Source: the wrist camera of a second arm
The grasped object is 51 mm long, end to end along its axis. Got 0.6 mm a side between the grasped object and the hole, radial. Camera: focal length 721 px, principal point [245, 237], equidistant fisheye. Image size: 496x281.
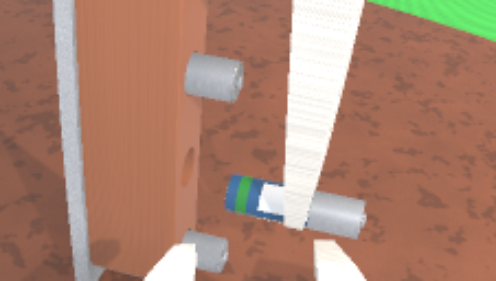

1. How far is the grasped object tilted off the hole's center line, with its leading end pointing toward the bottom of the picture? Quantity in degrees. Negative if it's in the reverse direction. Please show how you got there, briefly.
Leading end at [229, 192]
50 mm back along its center line: [361, 220]
If it were straight, that would be at [361, 222]
The difference has a component of 1.8 px toward the top of the picture
At about 2.74 px/mm, that's 1.8 / 2.74 = 0.7 mm
Its tail end leans asin(0.7 / 50) = 1° that way, so its leading end points toward the bottom of the picture
Answer: 1
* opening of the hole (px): [188, 167]
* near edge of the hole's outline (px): [182, 166]
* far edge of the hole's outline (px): [192, 168]
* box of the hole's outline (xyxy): [181, 147, 194, 188]
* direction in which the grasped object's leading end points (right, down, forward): [-0.97, -0.21, 0.14]
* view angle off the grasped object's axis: 80°
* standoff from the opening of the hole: 16.5 mm
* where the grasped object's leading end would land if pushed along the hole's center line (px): [187, 182]
